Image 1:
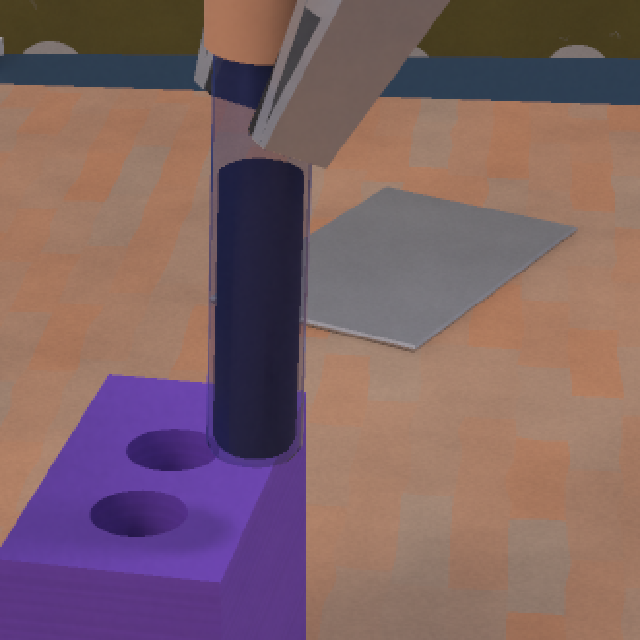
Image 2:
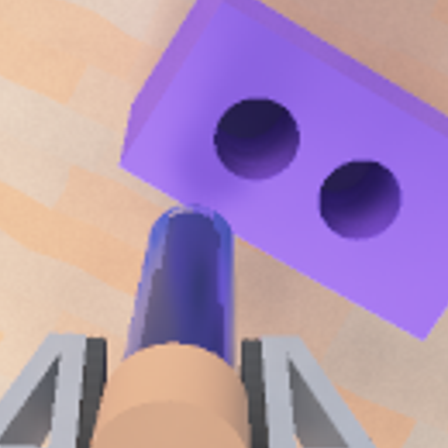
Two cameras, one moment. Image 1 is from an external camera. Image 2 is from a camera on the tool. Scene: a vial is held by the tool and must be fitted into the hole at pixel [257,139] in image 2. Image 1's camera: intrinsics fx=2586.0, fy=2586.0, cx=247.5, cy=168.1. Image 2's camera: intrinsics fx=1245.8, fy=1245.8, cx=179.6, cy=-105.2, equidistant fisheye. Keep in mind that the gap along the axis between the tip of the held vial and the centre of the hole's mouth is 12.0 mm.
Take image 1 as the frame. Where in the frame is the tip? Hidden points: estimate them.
[254, 446]
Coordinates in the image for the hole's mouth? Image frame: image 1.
[139, 513]
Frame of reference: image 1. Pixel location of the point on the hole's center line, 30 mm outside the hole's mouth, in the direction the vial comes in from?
[133, 299]
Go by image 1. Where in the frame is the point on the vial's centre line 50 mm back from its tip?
[264, 71]
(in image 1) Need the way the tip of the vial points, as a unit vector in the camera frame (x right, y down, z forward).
[-0.02, 0.92, 0.38]
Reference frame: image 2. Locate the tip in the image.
[191, 243]
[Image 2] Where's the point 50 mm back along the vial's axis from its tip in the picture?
[176, 394]
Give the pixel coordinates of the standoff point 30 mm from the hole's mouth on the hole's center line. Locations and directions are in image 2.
[271, 191]
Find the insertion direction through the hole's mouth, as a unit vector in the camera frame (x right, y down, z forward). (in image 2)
[0.00, -0.02, 1.00]
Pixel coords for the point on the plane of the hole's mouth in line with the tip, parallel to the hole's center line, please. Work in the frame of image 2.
[190, 219]
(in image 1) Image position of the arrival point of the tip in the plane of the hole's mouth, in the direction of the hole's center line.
[254, 531]
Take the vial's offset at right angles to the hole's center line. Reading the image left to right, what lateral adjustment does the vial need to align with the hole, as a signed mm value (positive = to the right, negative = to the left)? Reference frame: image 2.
+9.8 mm
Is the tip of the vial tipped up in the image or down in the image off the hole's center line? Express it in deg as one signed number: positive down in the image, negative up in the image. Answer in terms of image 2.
-1
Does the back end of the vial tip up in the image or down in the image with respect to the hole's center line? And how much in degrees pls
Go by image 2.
Down, 1°
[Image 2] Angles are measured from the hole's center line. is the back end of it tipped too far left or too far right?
left
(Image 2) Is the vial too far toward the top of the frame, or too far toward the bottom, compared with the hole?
Too far toward the bottom
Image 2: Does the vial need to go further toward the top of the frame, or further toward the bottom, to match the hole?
Further toward the top
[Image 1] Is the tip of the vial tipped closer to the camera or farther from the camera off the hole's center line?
Farther
